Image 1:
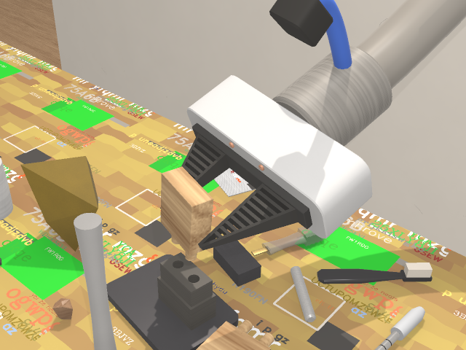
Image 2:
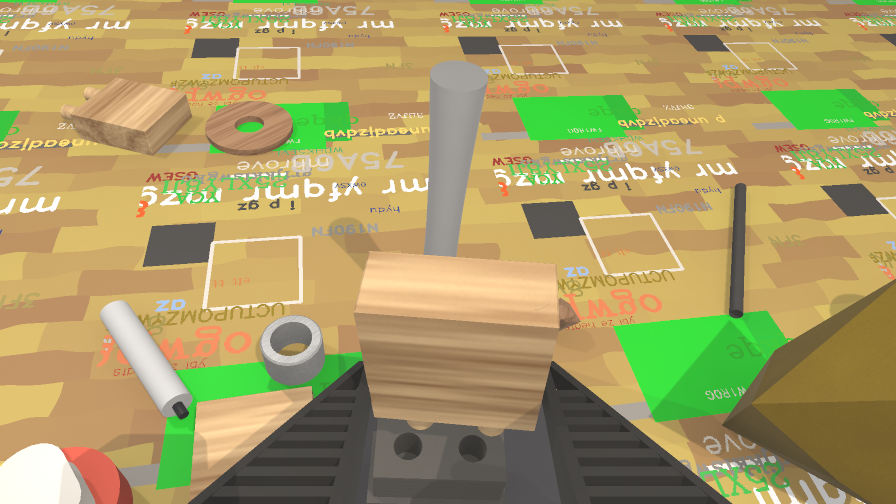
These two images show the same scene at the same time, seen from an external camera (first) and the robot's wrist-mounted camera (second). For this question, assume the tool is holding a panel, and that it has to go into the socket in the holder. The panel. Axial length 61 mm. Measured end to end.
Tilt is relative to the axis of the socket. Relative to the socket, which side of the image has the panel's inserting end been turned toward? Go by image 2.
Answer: Right
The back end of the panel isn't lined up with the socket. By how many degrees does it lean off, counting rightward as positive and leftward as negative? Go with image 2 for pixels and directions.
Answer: -5°
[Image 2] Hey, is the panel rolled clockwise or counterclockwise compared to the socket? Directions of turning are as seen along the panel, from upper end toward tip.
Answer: Clockwise
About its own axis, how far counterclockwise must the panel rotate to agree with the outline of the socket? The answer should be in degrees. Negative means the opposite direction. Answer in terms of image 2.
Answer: +5
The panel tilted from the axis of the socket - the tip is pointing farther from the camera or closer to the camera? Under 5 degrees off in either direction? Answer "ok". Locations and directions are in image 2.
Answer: ok
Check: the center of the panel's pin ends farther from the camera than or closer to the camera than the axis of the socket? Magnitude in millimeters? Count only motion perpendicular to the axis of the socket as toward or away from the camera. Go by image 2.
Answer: 0 mm
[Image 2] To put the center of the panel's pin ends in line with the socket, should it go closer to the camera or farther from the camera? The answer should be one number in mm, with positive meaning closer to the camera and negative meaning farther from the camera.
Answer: 0
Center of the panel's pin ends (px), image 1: (183, 249)
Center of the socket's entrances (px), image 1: (185, 271)
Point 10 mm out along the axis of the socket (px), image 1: (185, 261)
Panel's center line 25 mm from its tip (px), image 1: (185, 224)
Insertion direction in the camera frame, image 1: [-0.02, 0.83, 0.56]
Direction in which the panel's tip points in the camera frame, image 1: [-0.08, 0.79, 0.60]
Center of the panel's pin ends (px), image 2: (455, 420)
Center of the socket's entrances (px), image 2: (440, 447)
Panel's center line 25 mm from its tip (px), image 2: (456, 375)
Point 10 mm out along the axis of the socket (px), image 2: (442, 432)
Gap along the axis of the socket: 20 mm
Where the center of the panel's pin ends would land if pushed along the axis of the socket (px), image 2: (450, 449)
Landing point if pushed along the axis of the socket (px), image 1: (184, 268)
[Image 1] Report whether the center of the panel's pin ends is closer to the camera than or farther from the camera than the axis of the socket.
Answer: Farther
